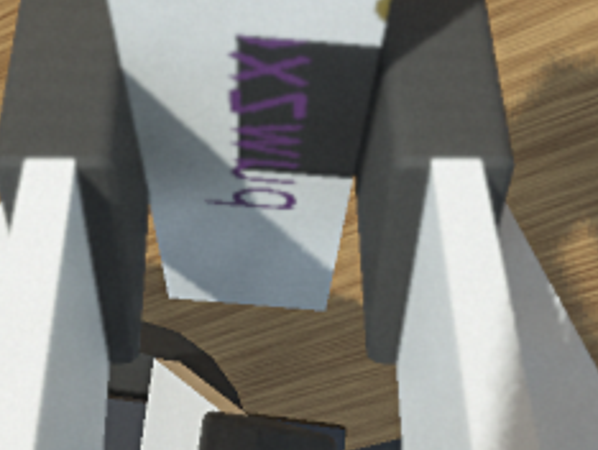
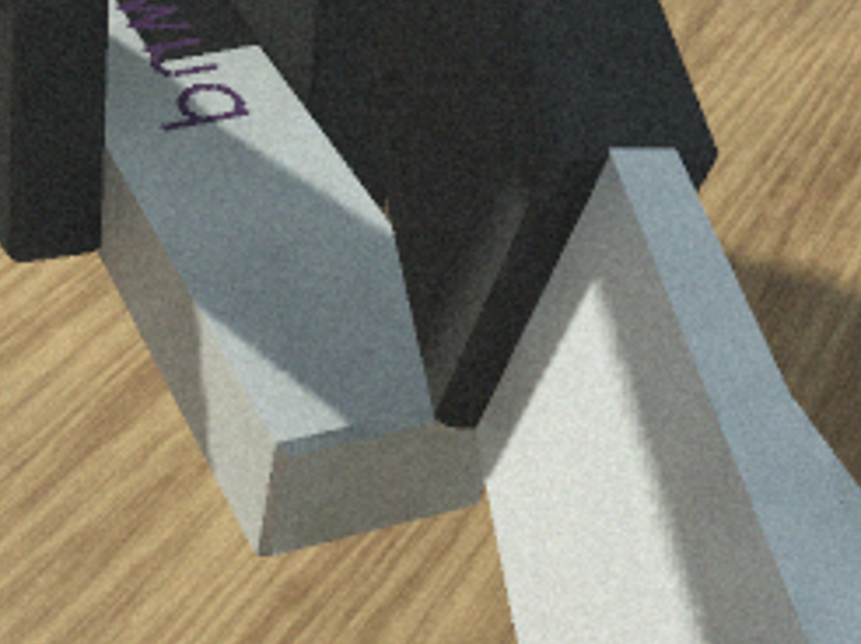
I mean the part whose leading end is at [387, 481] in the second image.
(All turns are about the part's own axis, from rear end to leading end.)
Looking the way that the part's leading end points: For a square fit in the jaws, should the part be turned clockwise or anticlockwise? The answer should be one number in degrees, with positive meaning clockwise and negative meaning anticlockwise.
-4.8
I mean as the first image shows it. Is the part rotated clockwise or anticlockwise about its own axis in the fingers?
Clockwise
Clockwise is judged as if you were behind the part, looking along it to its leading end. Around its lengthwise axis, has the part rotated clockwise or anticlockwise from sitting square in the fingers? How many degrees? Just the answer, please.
4.8 degrees clockwise
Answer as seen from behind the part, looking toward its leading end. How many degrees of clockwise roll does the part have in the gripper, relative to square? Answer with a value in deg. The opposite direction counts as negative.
4.8
